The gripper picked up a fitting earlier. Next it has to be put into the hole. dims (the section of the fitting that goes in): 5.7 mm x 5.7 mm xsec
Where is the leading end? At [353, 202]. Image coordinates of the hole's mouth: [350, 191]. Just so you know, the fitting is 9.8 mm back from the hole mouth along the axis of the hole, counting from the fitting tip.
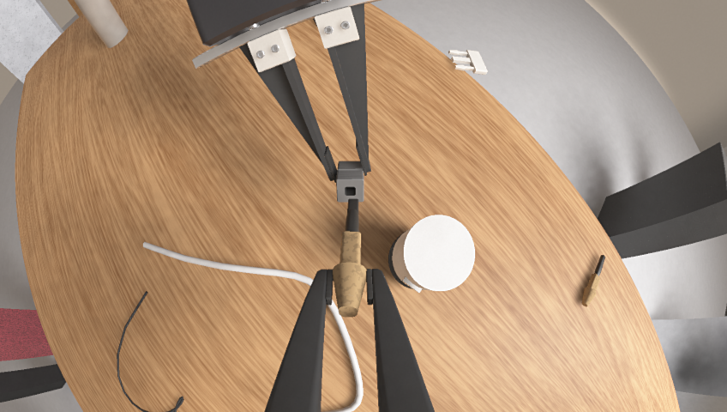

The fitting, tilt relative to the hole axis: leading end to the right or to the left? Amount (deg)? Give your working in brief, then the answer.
Leading end at [353, 202]
50 mm back along its center line: [349, 278]
If it were straight, that would be at [353, 275]
The difference has a component of 3.8 px to the left
At about 2.47 px/mm, that's 3.8 / 2.47 = 1.5 mm
Its rear end leans asin(1.5 / 50) = 2° that way, so its leading end points to the right
So: Right, 2°

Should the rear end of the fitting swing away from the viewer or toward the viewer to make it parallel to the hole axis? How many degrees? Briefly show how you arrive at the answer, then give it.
Leading end at [353, 202]
50 mm back along its center line: [349, 278]
If it were straight, that would be at [353, 275]
The difference has a component of 2.6 px away from the viewer
At about 1.53 px/mm, that's 2.6 / 1.53 = 1.7 mm
Its rear end leans asin(1.7 / 50) = 2° that way, so its leading end points toward the viewer
So: Toward, 2°

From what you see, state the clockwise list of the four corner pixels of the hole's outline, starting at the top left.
[344, 186], [355, 186], [355, 195], [345, 195]

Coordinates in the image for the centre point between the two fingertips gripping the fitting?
[349, 272]

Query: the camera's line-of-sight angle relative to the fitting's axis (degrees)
38°

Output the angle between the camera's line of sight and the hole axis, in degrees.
33°

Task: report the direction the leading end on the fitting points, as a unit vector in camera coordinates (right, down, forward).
[0.01, -0.62, 0.78]

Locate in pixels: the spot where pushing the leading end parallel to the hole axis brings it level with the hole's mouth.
[353, 192]

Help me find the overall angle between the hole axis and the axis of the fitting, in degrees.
3°
